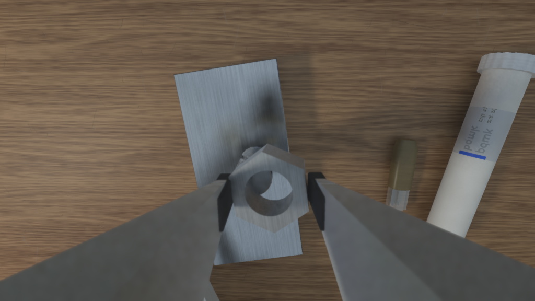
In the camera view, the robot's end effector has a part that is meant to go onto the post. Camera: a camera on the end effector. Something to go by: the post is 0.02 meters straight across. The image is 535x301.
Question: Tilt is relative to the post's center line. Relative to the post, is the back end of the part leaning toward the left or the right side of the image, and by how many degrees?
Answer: Toward the left side, 7.6 degrees
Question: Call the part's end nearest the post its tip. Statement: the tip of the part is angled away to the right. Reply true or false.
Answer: true
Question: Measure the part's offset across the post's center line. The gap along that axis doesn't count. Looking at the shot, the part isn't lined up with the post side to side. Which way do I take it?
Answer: Left
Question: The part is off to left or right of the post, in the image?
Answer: Right
